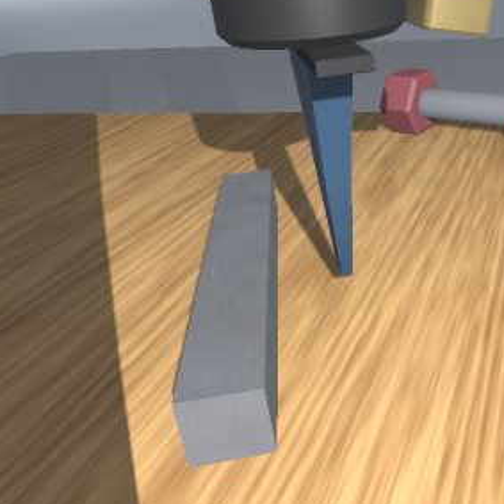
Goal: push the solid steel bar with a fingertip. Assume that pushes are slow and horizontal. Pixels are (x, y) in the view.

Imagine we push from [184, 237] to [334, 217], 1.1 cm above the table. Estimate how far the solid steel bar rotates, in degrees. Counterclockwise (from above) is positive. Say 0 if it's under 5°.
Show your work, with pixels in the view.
In the view, it goes mostly right.
The center of mass is at [242, 273]. Projected to the push's height, it's at [243, 278].
The push's line passes above the center of mass.
Pushing right, above the center of mass, turns it clockwise.
Answer: -31
